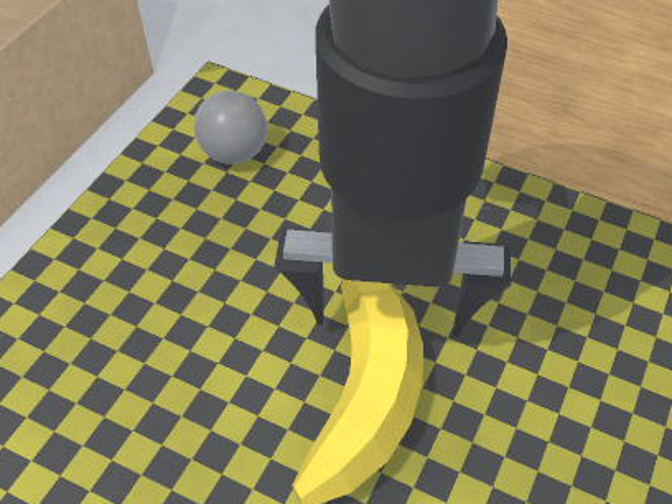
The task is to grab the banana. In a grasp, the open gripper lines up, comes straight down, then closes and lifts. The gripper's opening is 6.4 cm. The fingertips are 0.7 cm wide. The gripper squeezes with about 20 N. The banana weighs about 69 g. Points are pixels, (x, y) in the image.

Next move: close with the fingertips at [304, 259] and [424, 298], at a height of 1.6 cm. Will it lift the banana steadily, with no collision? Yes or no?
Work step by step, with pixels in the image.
Way in: clear.
The fingers overlap it by 0.9 cm from their tips.
They meet a corner or a slope.
That's too steep for friction to hold.
Answer: No
